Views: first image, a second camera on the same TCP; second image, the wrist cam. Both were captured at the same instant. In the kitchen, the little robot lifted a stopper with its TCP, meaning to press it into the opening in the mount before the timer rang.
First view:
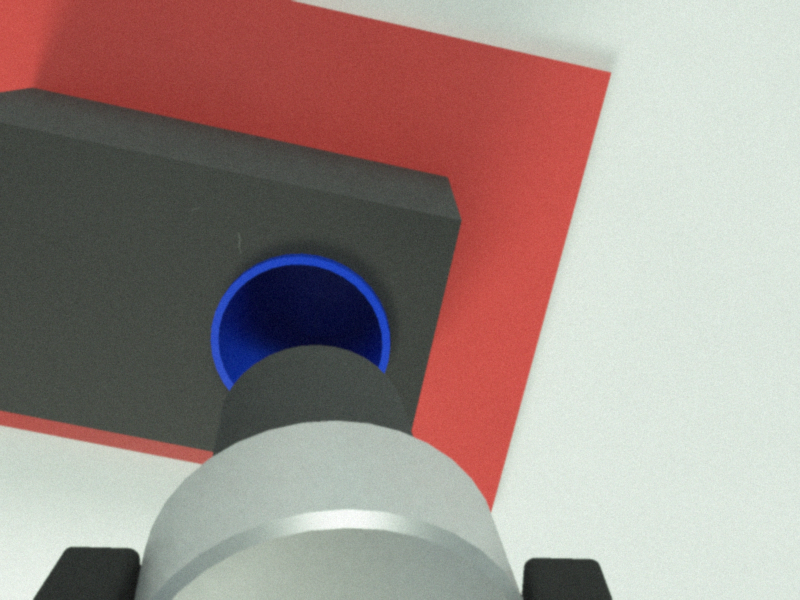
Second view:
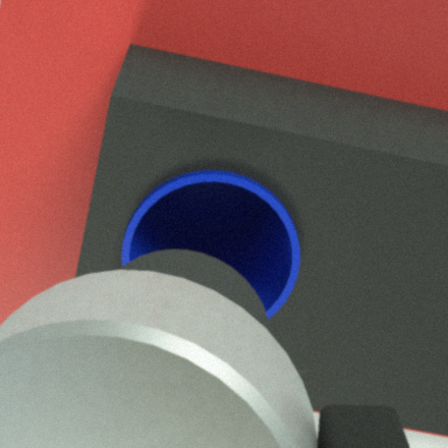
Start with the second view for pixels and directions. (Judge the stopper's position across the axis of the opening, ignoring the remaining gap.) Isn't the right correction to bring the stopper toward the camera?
No
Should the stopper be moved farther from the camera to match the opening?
Yes
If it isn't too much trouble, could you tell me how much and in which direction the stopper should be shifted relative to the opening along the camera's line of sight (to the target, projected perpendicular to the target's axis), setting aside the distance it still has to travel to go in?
1.5 mm away from the camera
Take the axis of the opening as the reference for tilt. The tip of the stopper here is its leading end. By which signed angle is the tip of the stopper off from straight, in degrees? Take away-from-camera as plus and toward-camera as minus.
+7°
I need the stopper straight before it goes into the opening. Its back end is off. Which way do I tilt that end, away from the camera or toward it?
Away from the camera.
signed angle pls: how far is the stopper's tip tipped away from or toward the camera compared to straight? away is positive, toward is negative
+7°
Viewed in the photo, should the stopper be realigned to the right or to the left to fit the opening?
Right
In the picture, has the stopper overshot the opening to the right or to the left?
It has overshot to the left.
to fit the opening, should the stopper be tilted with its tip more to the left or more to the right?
left
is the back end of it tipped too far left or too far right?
left
